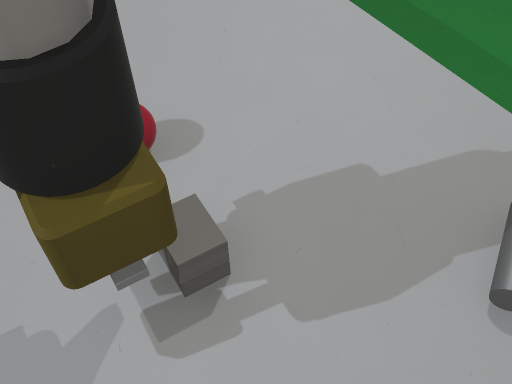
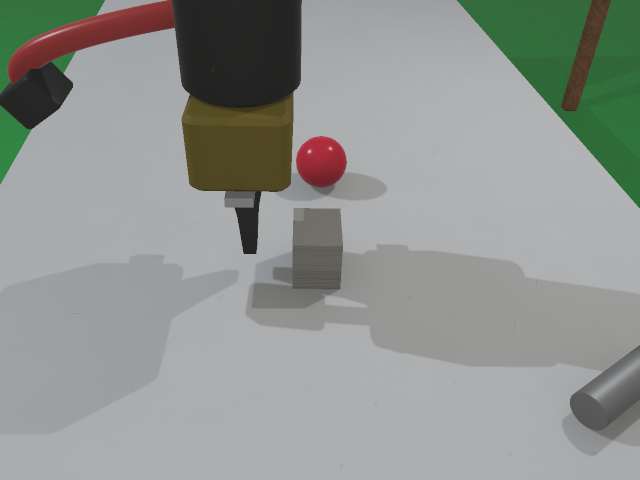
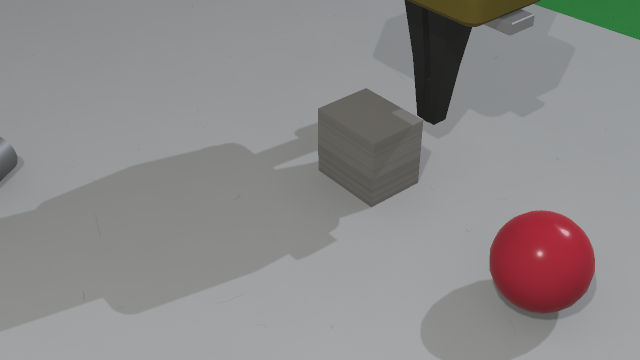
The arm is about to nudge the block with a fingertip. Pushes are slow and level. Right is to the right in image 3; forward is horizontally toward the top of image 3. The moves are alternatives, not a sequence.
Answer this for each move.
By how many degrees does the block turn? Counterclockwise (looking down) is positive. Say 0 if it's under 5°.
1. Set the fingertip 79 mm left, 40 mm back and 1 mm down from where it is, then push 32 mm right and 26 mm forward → -35
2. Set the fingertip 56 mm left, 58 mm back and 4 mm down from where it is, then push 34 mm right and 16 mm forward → 39
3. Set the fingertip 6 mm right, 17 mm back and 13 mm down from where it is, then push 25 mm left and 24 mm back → -29
